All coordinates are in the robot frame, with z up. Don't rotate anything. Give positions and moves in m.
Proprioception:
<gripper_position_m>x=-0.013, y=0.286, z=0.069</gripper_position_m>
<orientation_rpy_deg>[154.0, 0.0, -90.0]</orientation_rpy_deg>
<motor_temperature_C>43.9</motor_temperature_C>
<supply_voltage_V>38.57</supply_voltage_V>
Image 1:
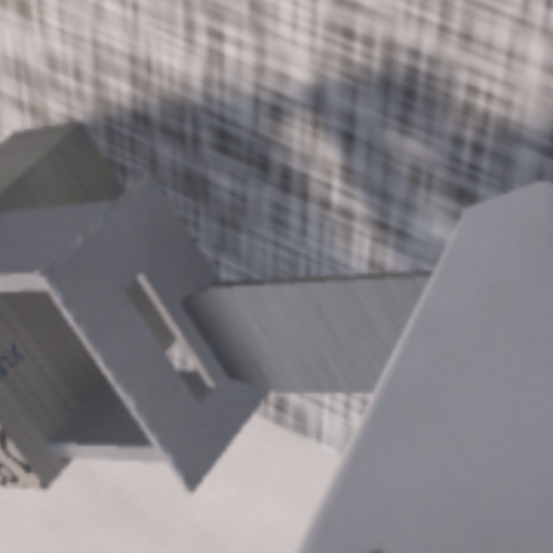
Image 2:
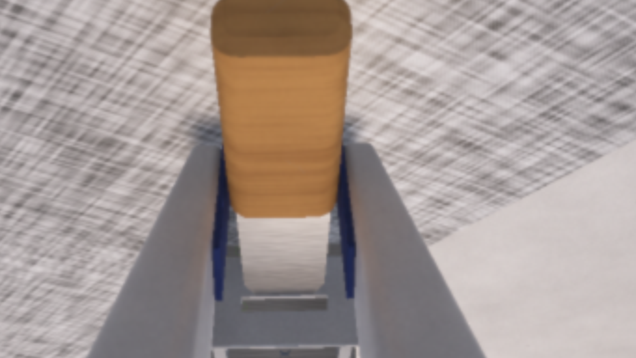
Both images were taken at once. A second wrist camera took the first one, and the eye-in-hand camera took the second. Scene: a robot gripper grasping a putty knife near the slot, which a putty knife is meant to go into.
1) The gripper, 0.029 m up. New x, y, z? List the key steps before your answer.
Now at x=-0.013, y=0.286, z=0.069
Move by x=0.000, y=0.000, z=0.029
x: -0.013 + 0.000 = -0.013
y: 0.286 + 0.000 = 0.286
z: 0.069 + 0.029 = 0.098
So: x=-0.013, y=0.286, z=0.098
